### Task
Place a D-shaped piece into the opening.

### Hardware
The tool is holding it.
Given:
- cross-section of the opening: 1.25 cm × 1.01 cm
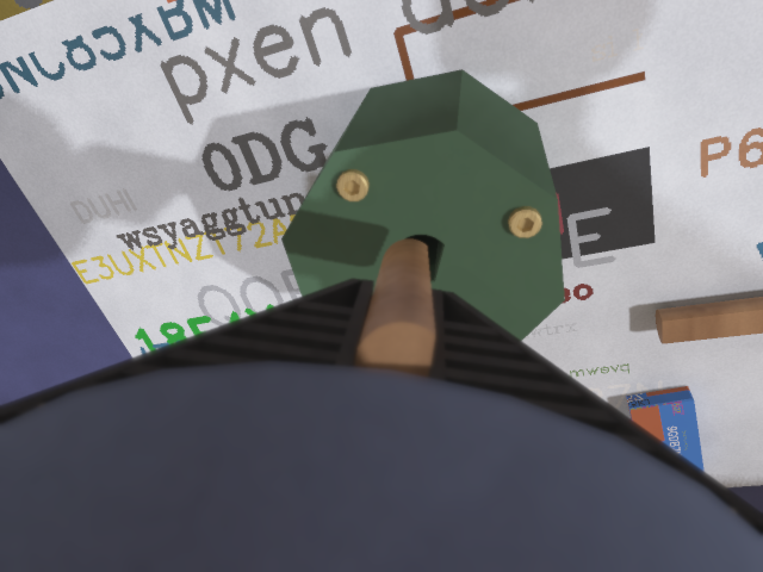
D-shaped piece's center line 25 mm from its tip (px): (406, 298)
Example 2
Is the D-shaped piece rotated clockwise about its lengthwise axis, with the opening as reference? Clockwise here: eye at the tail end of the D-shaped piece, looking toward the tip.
No
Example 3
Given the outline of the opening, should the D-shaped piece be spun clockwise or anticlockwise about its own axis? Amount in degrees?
4° clockwise
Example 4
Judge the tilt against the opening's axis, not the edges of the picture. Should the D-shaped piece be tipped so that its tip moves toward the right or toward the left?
Its tip should move toward the right.
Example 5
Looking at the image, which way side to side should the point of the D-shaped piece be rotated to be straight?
Right
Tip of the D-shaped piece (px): (408, 265)
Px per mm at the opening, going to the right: 4.5
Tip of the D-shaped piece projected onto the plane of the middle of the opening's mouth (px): (413, 239)
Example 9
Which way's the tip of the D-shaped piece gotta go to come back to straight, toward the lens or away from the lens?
Toward
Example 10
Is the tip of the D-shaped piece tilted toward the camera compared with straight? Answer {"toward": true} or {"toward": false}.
{"toward": false}
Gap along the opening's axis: 10.9 mm
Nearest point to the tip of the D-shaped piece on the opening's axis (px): (417, 286)
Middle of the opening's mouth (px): (421, 259)
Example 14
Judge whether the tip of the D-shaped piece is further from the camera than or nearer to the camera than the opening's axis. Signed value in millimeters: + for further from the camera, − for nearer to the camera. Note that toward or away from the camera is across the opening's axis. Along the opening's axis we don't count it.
-4.8
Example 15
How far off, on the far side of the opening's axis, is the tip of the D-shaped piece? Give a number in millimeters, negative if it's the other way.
-4.8
